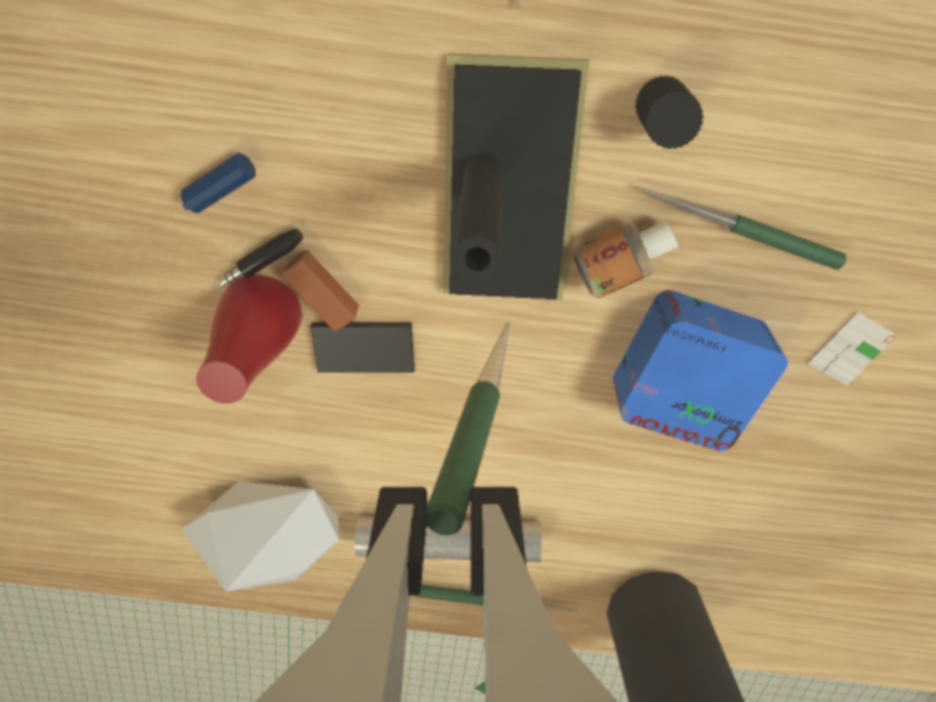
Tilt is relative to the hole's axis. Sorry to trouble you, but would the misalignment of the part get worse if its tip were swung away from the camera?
Yes
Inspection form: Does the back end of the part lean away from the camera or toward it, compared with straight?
The back end leans 6° toward the camera.
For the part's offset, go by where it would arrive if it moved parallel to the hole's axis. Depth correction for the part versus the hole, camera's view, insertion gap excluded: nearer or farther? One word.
nearer
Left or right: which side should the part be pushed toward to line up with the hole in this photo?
left
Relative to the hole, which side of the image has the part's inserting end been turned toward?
Right
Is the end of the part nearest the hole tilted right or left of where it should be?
right
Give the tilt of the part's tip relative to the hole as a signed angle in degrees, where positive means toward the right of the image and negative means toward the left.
+8°
